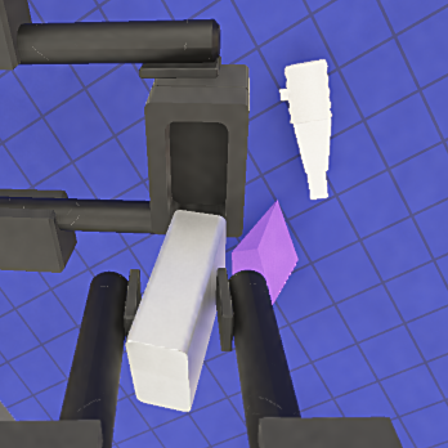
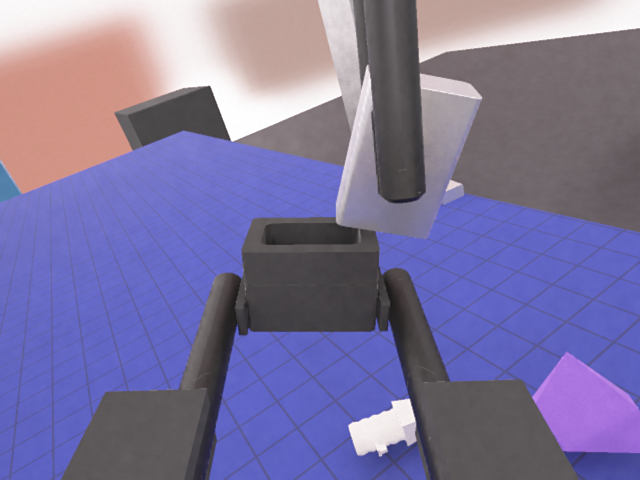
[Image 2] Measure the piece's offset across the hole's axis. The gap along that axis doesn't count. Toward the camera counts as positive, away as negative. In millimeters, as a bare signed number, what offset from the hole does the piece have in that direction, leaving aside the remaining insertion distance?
-2

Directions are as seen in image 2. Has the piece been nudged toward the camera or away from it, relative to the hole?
Away from it

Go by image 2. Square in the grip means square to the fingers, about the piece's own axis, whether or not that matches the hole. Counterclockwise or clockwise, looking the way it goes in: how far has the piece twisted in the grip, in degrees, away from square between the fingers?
counterclockwise, 2 degrees

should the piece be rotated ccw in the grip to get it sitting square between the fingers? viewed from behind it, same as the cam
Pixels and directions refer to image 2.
no

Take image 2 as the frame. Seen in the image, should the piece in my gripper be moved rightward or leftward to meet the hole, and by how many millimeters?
Leftward, 18 mm

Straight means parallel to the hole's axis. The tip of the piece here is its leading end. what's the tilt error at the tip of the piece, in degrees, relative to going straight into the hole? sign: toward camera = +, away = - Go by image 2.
-9°

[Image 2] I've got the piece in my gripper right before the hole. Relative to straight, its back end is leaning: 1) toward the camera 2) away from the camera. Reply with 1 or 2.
1

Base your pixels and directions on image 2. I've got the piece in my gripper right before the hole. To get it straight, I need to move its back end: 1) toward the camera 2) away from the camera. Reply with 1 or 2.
2

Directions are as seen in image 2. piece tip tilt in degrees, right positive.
-11
